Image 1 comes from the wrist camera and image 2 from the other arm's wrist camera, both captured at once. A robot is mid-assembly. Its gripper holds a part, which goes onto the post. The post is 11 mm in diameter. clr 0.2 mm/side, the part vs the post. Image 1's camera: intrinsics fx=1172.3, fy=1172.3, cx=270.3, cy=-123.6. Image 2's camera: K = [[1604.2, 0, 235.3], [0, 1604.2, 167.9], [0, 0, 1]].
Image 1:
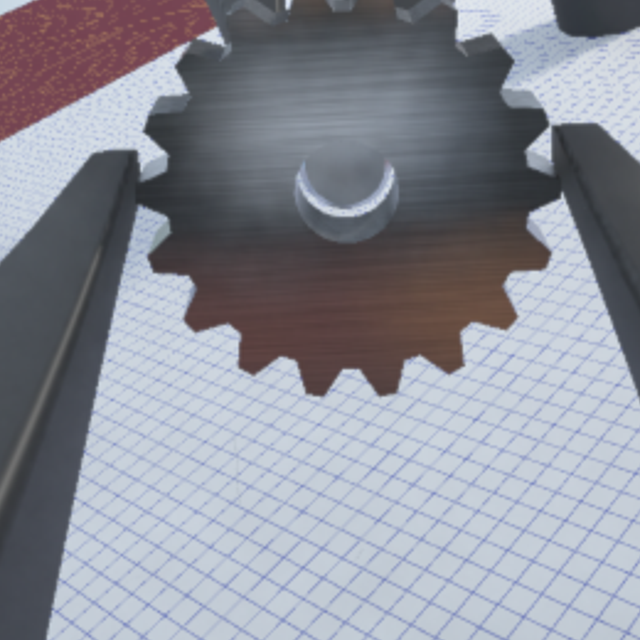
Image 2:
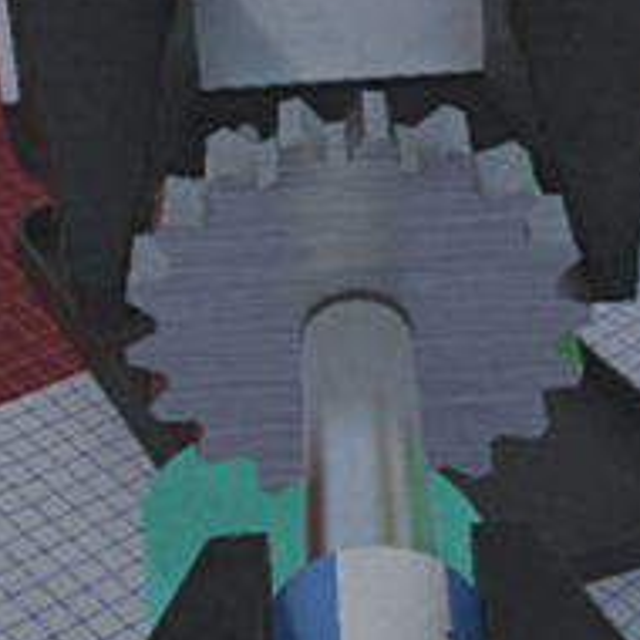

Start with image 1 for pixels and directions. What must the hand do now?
It's lined up and straight, so slide it straight on.
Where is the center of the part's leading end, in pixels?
(345,169)
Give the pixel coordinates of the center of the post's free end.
(345,165)
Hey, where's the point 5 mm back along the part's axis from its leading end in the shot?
(346,182)
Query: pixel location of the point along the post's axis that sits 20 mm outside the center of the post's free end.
(350,226)
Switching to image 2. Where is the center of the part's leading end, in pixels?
(356,335)
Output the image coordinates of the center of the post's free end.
(356,339)
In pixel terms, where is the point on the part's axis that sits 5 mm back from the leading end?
(355,304)
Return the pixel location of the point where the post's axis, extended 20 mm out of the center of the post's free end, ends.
(349,226)
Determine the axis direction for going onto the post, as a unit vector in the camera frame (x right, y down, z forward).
[-0.02, 0.54, -0.84]
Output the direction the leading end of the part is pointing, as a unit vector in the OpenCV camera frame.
[-0.03, 0.54, -0.84]
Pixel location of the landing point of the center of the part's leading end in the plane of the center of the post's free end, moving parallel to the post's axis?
(357,340)
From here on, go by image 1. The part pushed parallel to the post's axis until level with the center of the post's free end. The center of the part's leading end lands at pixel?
(344,166)
